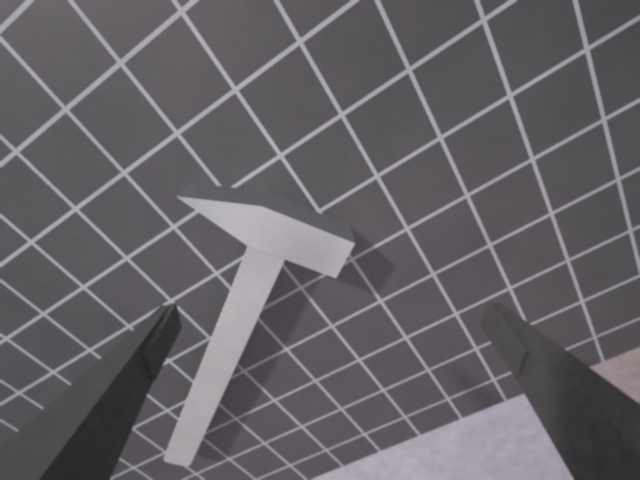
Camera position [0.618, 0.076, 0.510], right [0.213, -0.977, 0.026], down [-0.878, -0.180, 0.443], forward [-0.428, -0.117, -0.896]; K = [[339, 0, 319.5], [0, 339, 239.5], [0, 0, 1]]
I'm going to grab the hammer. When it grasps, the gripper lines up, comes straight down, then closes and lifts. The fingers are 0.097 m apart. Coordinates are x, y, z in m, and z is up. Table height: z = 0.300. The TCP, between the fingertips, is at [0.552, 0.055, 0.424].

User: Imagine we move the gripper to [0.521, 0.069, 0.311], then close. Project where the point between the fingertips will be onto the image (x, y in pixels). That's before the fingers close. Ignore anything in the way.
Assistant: [291, 237]

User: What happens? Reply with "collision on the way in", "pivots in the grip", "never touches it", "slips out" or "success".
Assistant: success
